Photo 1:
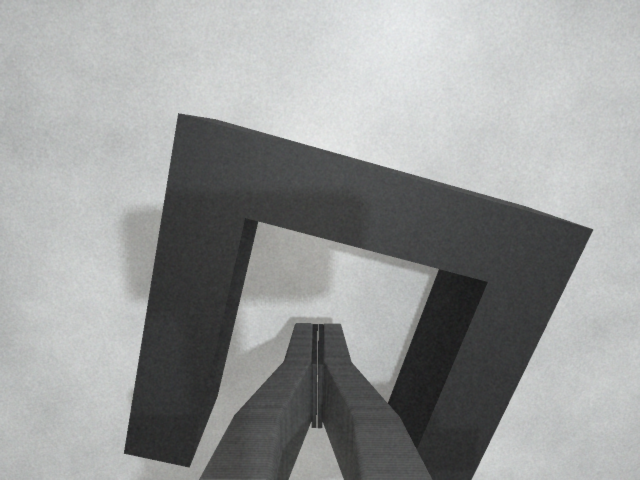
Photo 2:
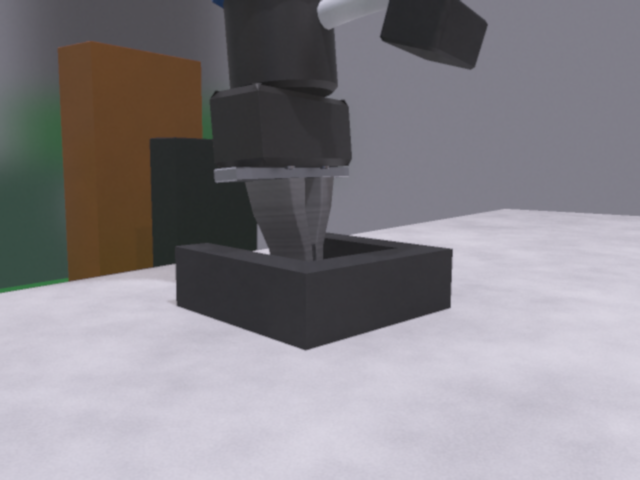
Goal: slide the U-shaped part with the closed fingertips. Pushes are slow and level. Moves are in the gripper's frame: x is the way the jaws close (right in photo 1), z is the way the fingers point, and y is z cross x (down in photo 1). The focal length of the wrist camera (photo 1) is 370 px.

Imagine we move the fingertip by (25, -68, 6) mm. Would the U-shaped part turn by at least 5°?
No.
